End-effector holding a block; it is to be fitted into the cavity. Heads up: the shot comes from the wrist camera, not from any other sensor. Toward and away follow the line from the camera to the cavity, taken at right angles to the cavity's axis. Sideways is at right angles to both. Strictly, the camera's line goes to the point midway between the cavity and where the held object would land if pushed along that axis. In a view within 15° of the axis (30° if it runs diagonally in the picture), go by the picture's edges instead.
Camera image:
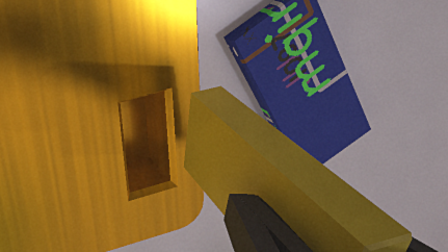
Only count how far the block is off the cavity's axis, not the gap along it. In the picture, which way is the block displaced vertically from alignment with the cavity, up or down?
Up

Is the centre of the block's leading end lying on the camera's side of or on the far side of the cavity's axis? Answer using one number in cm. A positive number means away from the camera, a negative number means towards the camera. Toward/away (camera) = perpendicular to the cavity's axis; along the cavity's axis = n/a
0.0

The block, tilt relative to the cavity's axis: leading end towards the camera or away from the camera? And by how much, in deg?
Towards, 5.8°

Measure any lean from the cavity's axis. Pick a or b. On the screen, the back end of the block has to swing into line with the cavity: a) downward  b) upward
b

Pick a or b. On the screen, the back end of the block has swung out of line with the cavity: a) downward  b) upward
a

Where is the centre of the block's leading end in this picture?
[199, 126]

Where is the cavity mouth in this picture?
[149, 146]

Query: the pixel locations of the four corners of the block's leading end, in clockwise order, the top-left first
[189, 91], [219, 84], [209, 158], [182, 165]

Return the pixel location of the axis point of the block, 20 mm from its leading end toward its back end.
[313, 238]

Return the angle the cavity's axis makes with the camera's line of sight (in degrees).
48.4°

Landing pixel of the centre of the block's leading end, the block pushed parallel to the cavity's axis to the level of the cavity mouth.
[183, 114]
